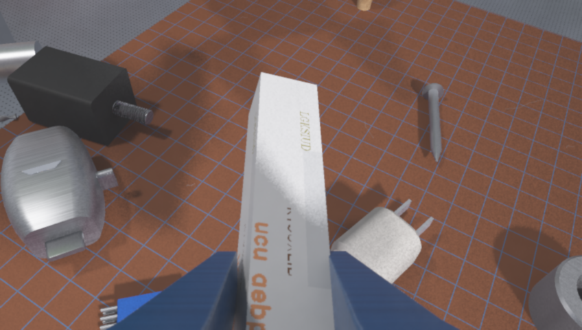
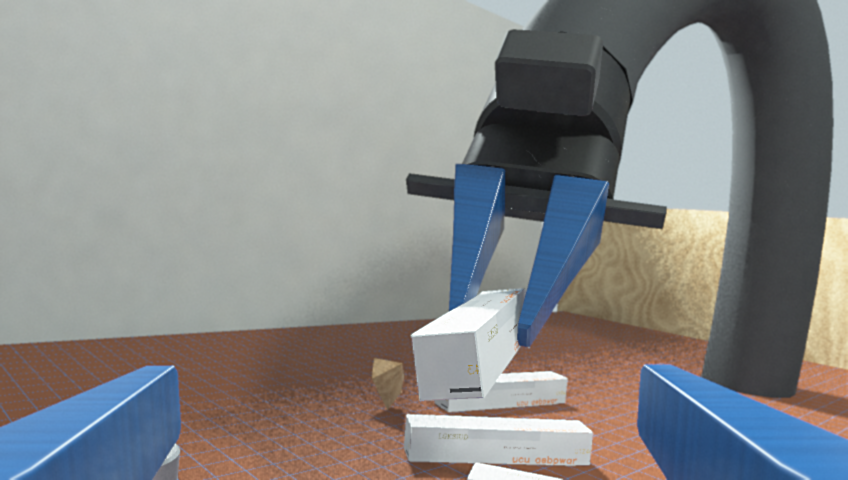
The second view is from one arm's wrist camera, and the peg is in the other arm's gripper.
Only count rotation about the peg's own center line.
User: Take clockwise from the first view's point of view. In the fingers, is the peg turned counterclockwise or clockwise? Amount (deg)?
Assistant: 15 deg clockwise

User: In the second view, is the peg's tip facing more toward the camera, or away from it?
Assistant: Toward

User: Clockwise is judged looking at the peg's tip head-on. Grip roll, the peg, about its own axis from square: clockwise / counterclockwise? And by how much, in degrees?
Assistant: 15 deg counterclockwise

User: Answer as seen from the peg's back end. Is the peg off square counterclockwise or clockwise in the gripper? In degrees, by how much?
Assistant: 15 deg clockwise
